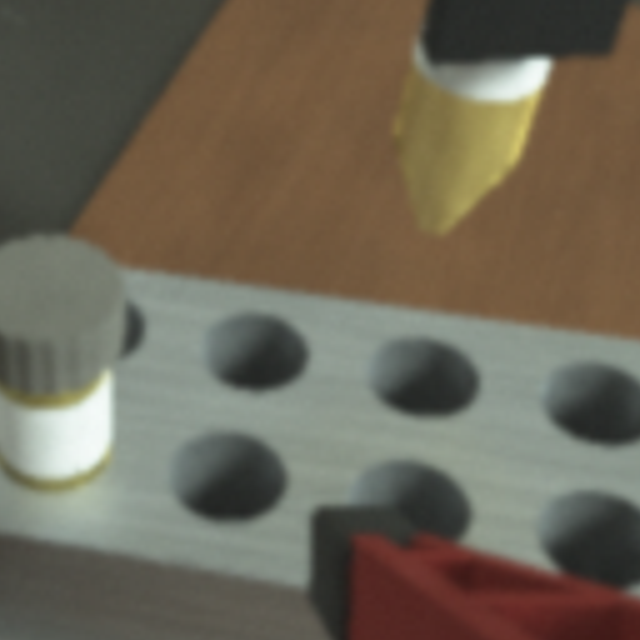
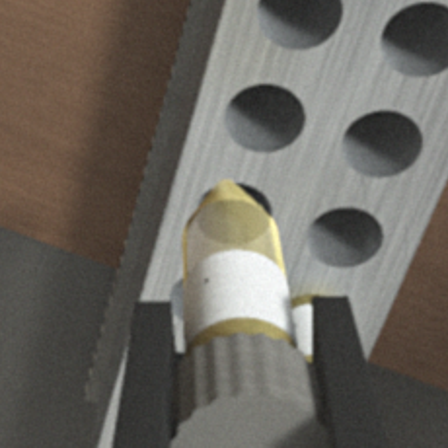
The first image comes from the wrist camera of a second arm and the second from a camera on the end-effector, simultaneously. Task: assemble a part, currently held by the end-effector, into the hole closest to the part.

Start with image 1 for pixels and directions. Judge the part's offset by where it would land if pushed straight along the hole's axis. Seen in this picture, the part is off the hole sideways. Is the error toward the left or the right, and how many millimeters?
Toward the left, 3.9 mm

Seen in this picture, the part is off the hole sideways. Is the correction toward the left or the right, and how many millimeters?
Toward the right, 3.9 mm

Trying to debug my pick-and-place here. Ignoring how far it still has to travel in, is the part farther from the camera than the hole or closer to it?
Farther

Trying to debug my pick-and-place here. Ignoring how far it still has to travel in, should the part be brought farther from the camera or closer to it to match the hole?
Closer

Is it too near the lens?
No

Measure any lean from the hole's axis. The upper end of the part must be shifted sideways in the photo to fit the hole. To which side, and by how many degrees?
Left, 3°
